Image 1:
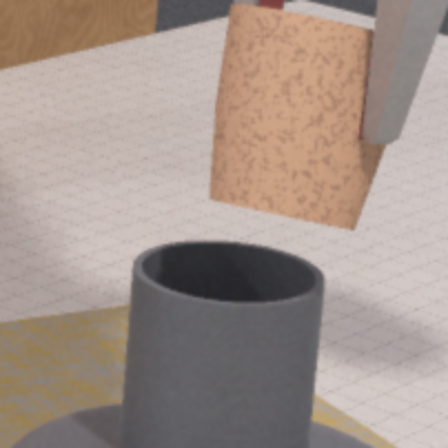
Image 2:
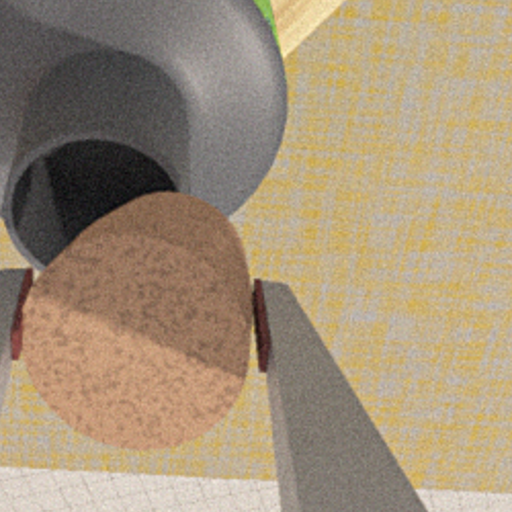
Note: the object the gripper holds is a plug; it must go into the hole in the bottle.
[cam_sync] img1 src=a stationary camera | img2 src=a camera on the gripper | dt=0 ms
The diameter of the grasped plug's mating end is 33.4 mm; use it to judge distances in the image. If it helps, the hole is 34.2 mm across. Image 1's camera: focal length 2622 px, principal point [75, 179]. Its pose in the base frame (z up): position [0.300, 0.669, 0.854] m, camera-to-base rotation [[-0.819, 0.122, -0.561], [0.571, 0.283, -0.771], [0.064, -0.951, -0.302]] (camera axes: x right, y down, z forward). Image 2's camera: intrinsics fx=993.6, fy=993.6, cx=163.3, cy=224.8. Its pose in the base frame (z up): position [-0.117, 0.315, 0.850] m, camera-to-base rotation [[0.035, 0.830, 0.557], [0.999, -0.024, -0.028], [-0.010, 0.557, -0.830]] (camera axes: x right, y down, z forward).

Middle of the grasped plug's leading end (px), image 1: [281, 215]
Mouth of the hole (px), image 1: [228, 272]
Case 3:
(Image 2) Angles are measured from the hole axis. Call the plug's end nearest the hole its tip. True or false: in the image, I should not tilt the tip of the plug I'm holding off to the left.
False
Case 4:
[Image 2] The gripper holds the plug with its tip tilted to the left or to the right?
The tip is tilted to the right.
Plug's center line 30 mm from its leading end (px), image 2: [141, 328]
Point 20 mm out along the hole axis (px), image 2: [89, 274]
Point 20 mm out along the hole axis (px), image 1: [237, 174]
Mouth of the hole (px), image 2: [96, 214]
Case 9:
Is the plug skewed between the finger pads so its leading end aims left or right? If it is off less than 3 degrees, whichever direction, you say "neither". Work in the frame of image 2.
Right
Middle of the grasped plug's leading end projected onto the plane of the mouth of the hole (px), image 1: [274, 296]
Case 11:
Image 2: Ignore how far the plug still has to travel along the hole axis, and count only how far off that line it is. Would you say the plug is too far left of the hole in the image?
No
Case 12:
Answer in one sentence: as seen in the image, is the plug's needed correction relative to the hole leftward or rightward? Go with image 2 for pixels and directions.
Its needed correction is leftward.
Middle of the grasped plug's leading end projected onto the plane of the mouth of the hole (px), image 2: [171, 216]
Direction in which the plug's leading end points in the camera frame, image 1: [-0.21, 0.98, 0.01]
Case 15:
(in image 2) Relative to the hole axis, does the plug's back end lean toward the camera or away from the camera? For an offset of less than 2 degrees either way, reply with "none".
Toward
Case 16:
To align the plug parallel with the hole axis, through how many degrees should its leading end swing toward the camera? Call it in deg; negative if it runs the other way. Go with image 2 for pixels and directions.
16
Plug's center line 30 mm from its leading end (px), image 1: [315, 59]
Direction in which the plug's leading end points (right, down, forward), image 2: [0.17, -0.30, 0.94]
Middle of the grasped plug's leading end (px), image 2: [171, 264]
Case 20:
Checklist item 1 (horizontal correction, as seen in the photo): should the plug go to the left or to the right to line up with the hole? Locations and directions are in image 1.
Left
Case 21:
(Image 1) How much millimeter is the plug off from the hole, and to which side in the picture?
9 mm to the right
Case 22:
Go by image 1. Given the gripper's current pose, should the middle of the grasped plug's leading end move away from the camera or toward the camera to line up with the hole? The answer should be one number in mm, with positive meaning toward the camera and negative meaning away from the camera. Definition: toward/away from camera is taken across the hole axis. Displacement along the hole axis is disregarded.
-12
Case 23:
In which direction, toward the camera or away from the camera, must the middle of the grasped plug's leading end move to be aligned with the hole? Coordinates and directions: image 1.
Away
